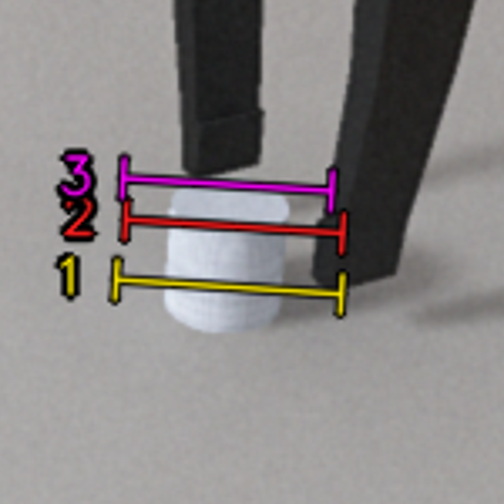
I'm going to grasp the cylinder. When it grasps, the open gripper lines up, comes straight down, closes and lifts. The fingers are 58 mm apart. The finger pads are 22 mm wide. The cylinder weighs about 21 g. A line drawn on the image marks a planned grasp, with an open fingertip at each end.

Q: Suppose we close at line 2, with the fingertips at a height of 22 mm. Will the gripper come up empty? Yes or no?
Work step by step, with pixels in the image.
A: Open fingertips: (125, 219) and (342, 233)
Way in: clear.
The fingers overlap it by 8 mm from their tips.
Width at the pads: 30 mm
Once gripped, the pads press on it head-on.
Weight: about 21 g
Center of mass: (226, 254), 3 mm horizontally from the middle of where it's gripped
The pads can hold that.
Answer: No
